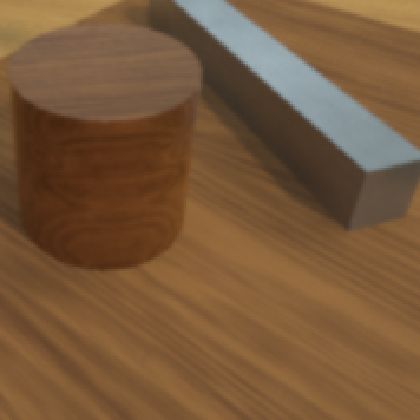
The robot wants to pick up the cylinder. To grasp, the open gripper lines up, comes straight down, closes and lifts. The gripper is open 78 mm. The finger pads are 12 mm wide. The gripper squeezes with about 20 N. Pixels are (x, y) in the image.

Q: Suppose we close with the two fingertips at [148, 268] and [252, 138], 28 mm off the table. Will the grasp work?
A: No
